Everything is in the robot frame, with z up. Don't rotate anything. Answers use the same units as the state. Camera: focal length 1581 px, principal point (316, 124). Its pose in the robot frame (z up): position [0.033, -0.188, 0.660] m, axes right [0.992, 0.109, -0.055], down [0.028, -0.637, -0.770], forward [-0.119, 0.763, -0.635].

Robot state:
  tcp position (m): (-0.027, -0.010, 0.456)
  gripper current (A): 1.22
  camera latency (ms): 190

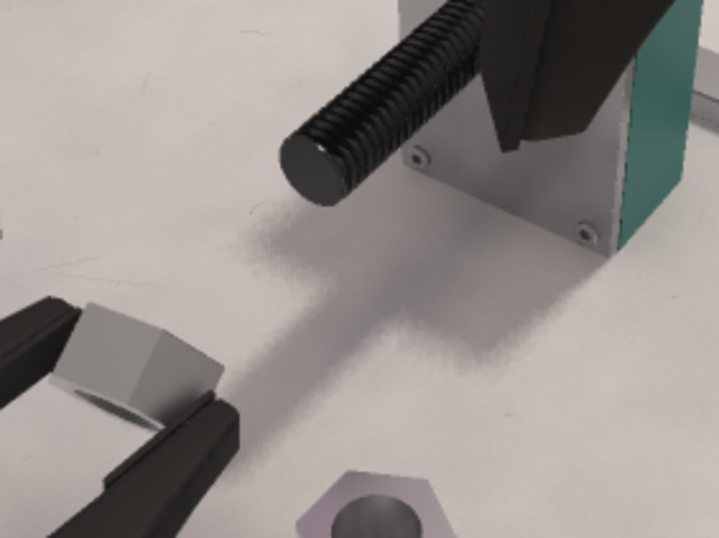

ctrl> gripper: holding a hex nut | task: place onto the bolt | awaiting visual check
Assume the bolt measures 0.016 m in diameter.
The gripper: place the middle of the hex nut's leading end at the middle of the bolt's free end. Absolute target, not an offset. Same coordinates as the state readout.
(-0.004, 0.027, 0.462)

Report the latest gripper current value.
1.22 A
